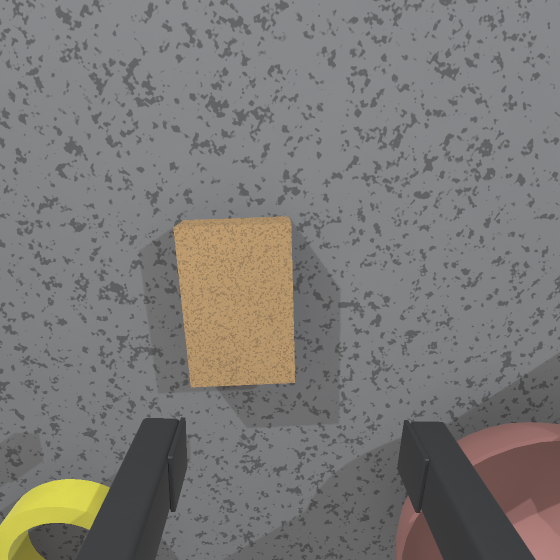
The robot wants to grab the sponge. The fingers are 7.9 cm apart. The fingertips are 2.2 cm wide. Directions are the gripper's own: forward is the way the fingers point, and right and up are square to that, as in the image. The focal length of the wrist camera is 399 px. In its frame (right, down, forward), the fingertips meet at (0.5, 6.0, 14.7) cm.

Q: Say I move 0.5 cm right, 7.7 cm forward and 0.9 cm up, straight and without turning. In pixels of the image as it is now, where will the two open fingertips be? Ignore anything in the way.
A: (223, 332) and (367, 335)

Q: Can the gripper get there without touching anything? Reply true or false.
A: true
